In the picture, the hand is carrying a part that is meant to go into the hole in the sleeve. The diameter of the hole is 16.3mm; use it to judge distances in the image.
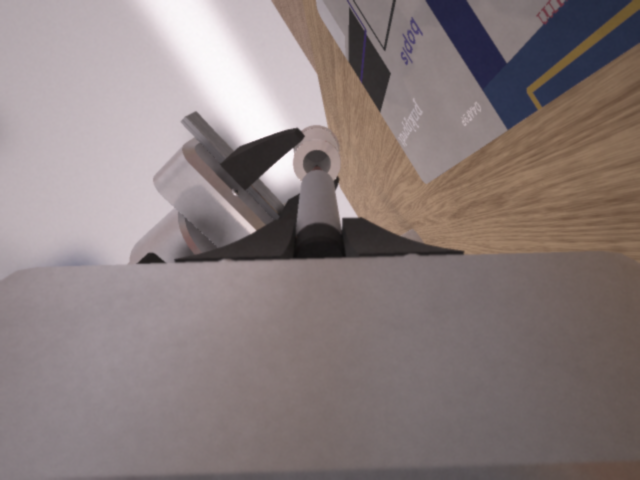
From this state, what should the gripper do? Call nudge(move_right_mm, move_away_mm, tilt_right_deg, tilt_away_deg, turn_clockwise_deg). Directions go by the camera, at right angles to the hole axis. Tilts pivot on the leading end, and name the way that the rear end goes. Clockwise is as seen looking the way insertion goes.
nudge(0.0, 0.0, 0, 0, 0)
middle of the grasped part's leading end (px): [316, 166]
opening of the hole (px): [316, 164]
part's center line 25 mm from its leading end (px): [317, 179]
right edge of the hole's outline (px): [331, 163]
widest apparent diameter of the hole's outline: 28 px
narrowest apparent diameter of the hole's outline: 28 px
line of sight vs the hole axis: 15 deg
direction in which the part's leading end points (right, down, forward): [-0.02, -0.47, 0.88]
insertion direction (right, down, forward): [-0.02, -0.47, 0.88]
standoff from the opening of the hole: 5 mm
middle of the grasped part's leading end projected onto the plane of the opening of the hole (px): [316, 164]
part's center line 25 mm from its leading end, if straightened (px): [317, 179]
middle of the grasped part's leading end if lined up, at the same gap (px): [316, 166]
